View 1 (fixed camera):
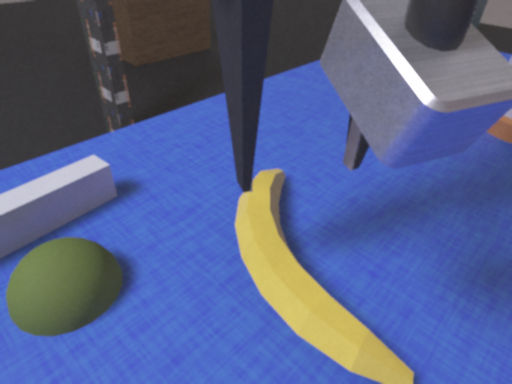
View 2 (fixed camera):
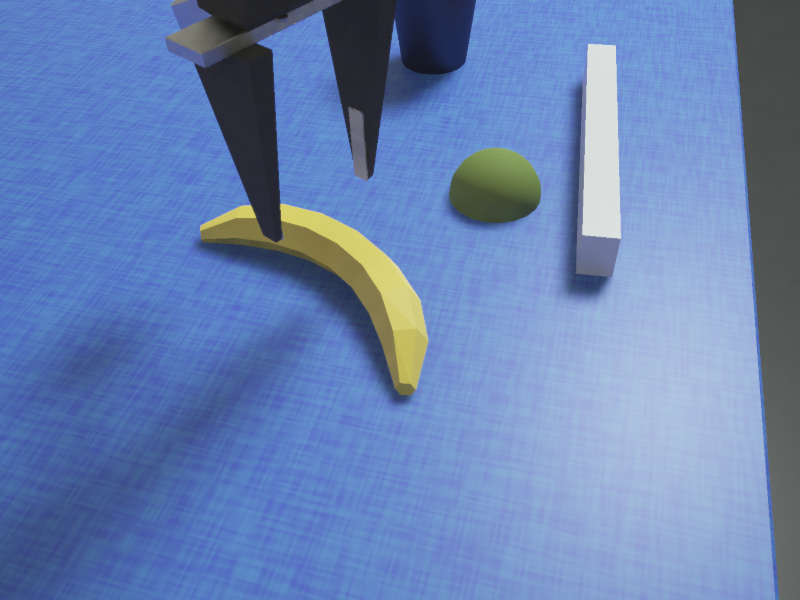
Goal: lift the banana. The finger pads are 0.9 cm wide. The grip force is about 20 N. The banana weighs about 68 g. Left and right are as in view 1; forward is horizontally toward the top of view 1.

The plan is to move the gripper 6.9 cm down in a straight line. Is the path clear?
No.
